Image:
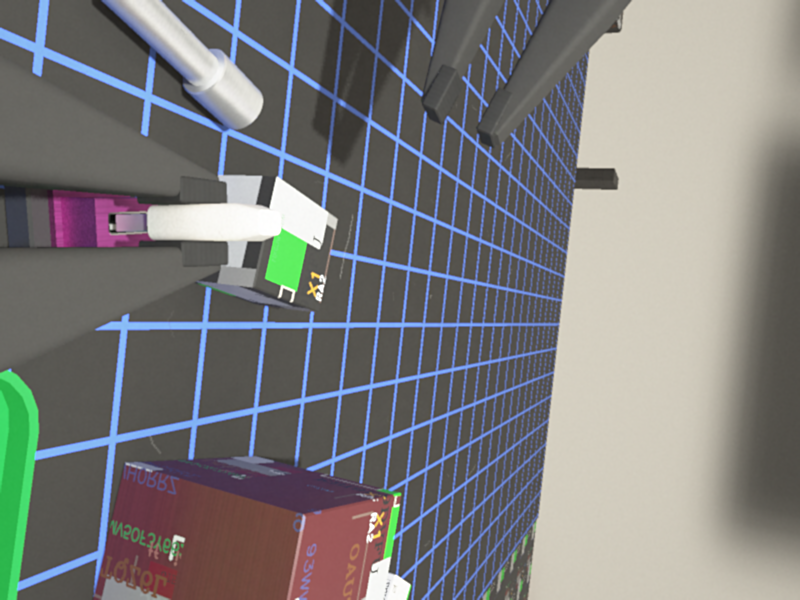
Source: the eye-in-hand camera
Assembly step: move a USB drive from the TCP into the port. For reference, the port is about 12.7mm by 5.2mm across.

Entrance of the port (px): (129, 223)

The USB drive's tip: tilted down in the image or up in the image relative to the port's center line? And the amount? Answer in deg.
Down, 3°

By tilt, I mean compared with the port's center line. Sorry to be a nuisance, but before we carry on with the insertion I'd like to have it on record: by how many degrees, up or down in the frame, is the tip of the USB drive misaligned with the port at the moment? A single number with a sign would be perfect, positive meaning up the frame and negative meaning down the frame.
-3°
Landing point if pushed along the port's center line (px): (129, 223)
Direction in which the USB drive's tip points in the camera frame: [-0.91, -0.05, 0.41]
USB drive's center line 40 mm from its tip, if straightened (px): (251, 231)

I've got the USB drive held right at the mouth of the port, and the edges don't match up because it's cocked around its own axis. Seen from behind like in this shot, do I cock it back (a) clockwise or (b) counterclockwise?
b
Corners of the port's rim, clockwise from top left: (109, 214), (146, 213), (147, 231), (110, 233)
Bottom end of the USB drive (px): (133, 223)
